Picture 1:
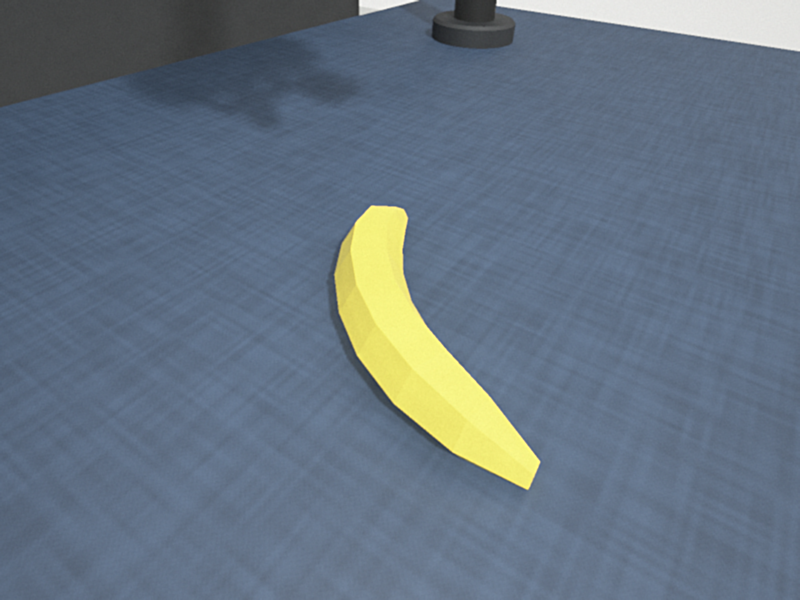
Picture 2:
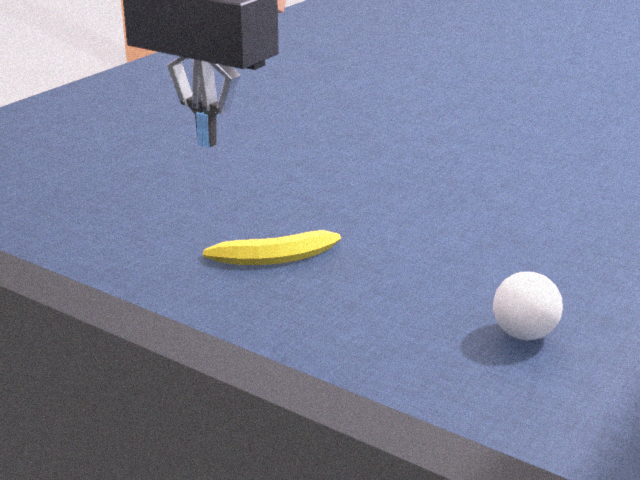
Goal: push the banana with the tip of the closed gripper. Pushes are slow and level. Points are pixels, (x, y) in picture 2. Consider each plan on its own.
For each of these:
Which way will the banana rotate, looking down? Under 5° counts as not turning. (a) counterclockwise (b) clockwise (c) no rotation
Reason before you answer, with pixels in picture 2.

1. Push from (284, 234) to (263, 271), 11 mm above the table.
Center of mass: (276, 248)
The line of the push goes through the center of mass.
The fingertip meets that side 33° from head-on, so it slides along it, and the force ends up left of the center of mass.
That turns it clockwise.
Answer: b

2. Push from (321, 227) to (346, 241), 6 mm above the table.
Center of mass: (276, 248)
Looking along the push, its line passes 76 mm left of the center of mass.
Pushing on the left turns it clockwise.
Answer: b
